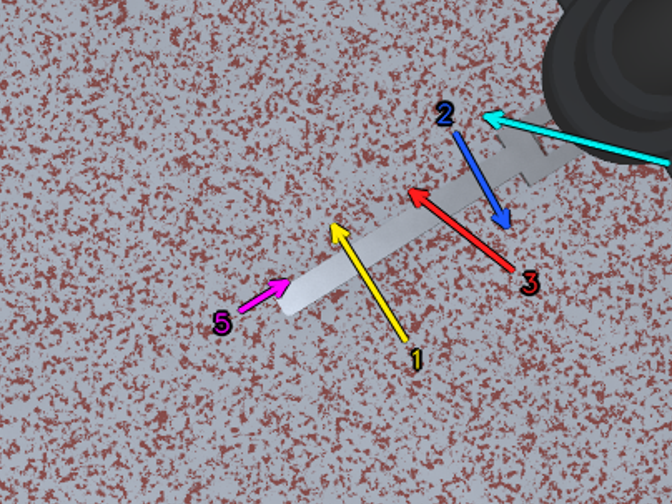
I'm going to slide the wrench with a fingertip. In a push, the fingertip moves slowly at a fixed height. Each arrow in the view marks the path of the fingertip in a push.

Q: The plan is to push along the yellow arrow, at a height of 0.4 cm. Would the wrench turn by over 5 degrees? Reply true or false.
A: true
